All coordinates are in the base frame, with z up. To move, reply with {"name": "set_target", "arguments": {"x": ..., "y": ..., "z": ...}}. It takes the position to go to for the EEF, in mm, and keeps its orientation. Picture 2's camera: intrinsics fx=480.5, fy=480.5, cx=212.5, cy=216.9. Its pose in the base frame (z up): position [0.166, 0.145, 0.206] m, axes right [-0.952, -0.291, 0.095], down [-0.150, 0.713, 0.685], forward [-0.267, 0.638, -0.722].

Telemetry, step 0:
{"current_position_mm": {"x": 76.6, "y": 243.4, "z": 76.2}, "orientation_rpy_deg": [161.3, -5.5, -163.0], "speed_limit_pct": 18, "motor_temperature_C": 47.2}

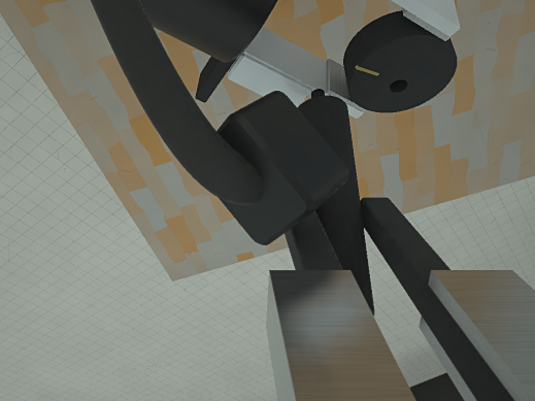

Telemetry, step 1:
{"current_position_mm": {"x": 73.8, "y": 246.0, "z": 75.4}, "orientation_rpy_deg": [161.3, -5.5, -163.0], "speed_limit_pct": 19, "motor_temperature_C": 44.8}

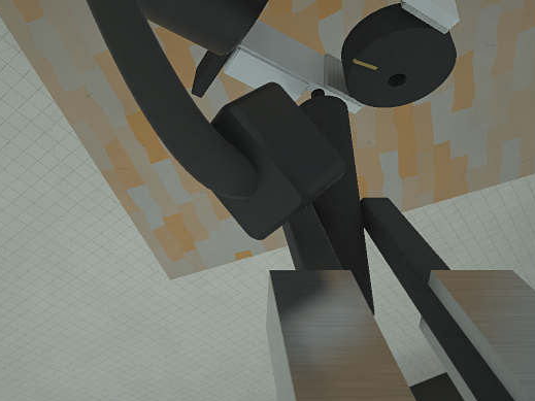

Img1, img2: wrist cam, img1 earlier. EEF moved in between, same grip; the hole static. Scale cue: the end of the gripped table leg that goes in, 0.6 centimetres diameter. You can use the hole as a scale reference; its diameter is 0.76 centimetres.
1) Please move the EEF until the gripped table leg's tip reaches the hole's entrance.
{"name": "set_target", "arguments": {"x": 45.0, "y": 229.9, "z": 80.4}}
